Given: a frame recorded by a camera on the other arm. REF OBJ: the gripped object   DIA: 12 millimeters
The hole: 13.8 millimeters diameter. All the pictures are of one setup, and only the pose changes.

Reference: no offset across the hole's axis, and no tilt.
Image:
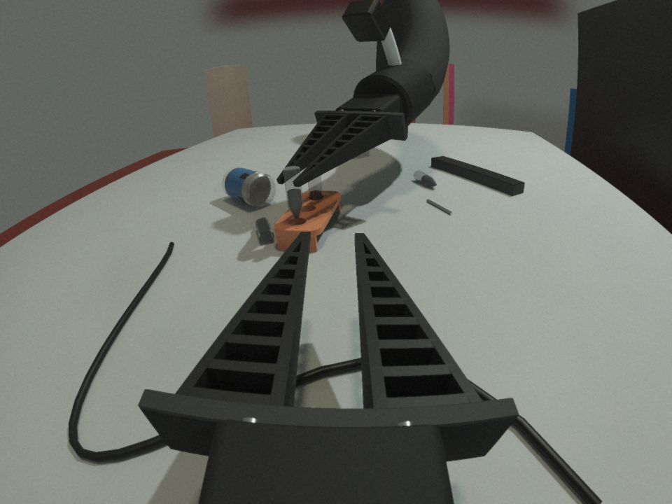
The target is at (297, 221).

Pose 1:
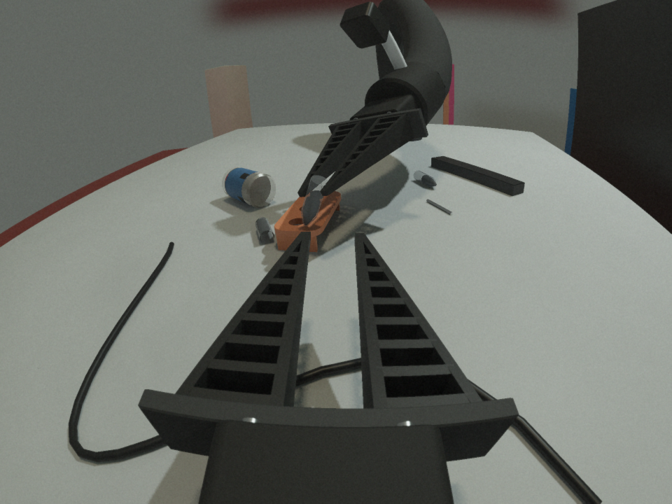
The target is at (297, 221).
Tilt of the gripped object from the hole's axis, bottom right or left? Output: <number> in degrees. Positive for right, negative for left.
-18
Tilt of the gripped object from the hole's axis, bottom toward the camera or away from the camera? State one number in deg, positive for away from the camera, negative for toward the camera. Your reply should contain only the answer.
+17
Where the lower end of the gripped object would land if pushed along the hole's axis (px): (305, 226)

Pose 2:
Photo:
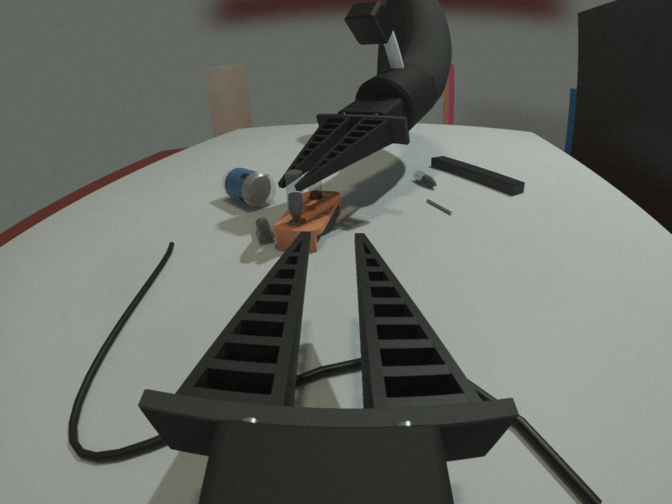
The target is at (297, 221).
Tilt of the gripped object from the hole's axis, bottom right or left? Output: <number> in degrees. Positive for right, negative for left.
-3
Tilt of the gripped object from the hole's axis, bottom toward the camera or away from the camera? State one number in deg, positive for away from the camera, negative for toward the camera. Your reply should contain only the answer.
+3
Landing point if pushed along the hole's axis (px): (296, 222)

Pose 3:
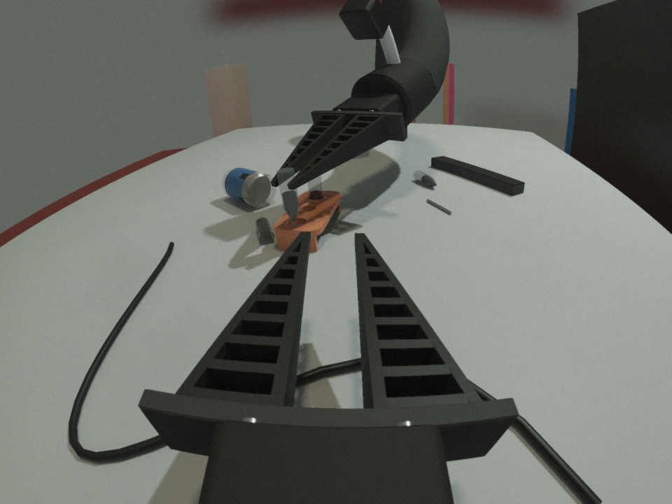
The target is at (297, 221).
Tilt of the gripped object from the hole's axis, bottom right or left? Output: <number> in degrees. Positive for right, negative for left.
+3
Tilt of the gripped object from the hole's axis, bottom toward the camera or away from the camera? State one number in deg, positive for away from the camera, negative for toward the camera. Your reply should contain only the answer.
+1
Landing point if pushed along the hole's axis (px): (294, 226)
